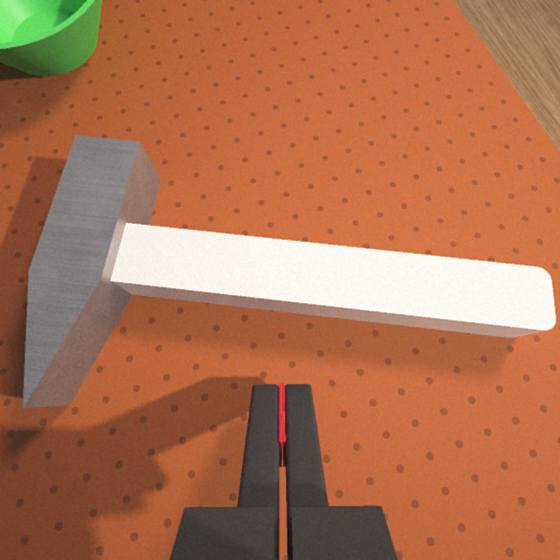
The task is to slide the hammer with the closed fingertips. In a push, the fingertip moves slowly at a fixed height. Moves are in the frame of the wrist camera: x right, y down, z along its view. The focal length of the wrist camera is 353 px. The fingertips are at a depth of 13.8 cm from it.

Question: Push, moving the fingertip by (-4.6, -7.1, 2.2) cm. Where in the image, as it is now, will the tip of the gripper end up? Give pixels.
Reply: (180, 221)

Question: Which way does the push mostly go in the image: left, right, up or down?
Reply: up

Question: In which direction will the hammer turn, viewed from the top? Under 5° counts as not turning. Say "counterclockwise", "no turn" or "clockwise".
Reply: counterclockwise
